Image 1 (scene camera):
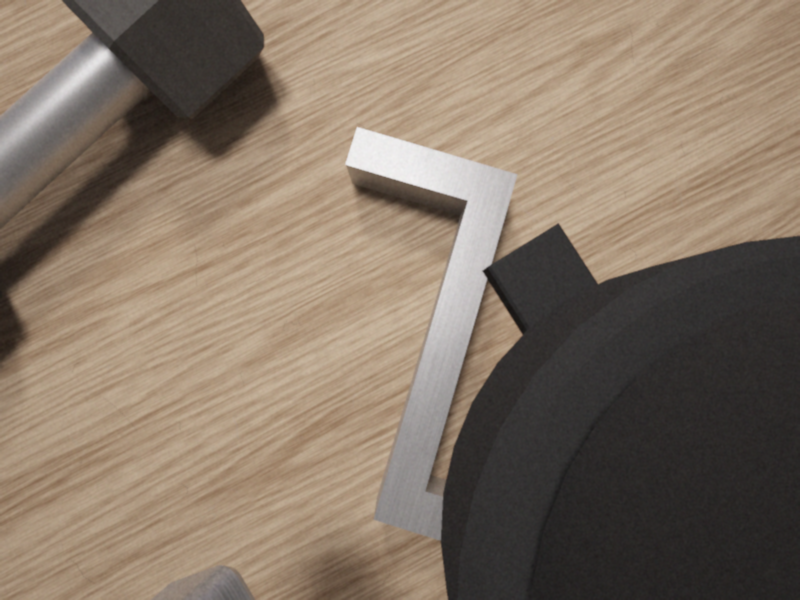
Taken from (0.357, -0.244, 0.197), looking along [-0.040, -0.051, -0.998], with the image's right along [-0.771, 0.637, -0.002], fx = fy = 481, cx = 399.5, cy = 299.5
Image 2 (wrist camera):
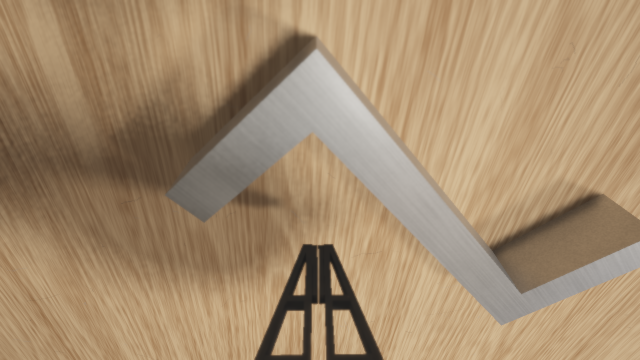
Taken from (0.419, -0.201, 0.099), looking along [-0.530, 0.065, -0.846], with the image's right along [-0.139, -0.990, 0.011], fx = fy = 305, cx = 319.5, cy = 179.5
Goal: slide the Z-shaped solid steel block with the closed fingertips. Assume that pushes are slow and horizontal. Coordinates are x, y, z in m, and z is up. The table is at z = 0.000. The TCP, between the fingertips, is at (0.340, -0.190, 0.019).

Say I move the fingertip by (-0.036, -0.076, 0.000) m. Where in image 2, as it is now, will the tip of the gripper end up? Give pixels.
(515, 290)

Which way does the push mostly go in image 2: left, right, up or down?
right

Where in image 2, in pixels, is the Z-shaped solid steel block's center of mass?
(425, 206)

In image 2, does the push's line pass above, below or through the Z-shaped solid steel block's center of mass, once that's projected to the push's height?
Below it

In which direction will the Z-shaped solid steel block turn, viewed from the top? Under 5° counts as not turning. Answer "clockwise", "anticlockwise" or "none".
anticlockwise

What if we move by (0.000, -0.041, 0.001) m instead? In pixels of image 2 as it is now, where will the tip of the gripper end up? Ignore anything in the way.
(433, 238)
